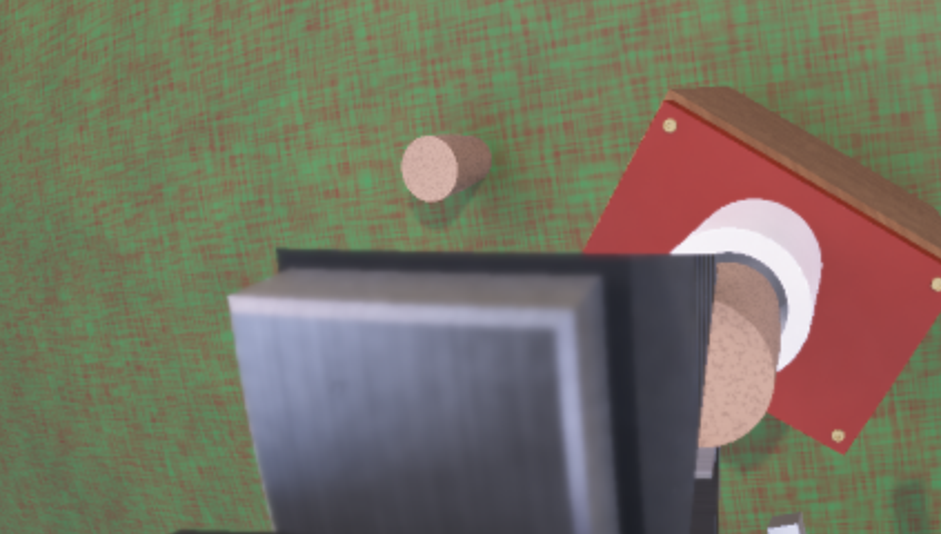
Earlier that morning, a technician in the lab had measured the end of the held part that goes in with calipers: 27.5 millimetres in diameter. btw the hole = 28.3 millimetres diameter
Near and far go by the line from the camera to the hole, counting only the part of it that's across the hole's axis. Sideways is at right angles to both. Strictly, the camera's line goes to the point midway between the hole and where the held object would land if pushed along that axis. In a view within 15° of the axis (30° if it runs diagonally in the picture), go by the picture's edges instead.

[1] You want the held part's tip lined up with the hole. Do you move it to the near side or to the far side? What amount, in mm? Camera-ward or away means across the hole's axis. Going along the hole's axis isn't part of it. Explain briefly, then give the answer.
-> Tip at [730, 310], hole at [730, 308]
Gap along the axis ≈ 12.6 mm
Pushed straight in, it lands at [738, 296]
Its miss has a component of 14.1 px to the near side
Scale that way ≈ 3.9 px/mm
Offset = 14.1 / 3.9 = 3.6 mm
Final answer: far side, 3.6 mm

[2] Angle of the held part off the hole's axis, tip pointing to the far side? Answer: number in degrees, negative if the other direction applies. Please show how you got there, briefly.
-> If it were straight, the held part would be seen about 18° from end-on
It's seen about 18° from end-on
Its tail end leans 18 - 18 = 0°
Final answer: 0

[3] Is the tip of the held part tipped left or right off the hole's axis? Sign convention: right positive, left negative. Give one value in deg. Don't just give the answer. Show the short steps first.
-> Tip at [730, 310]
20 mm back along its center line: [715, 336]
If it were straight, that would be at [715, 337]
The difference has a component of 0.1 px left
At about 4.88 px/mm, that's 0.1 / 4.88 = 0.0 mm
Its tail end leans asin(0.0 / 20) = 0° that way
Final answer: 0
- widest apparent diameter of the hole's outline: 115 px
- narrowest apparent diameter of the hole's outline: 109 px
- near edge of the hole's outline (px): [758, 259]
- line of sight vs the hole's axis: 18 deg
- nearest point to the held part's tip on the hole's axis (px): [722, 323]
